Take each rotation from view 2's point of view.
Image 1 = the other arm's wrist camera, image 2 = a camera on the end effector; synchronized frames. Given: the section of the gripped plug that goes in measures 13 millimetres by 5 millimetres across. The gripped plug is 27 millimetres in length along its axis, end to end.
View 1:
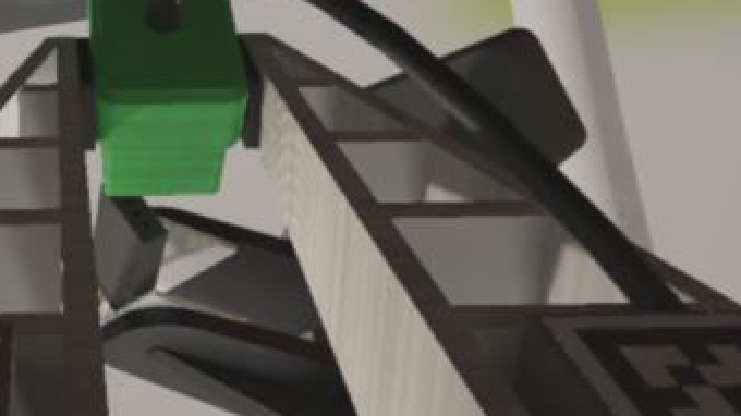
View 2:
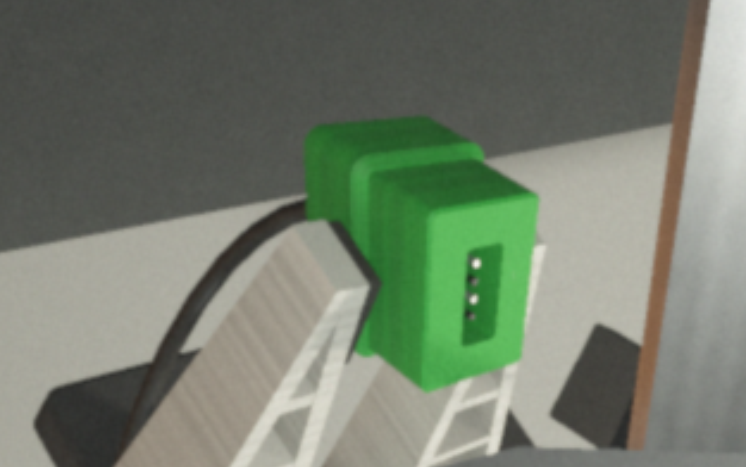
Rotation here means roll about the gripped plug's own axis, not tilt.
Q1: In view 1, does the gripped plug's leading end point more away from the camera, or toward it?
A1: toward
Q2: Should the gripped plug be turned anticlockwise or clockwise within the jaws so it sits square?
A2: anticlockwise
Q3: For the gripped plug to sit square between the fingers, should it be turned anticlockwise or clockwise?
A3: anticlockwise
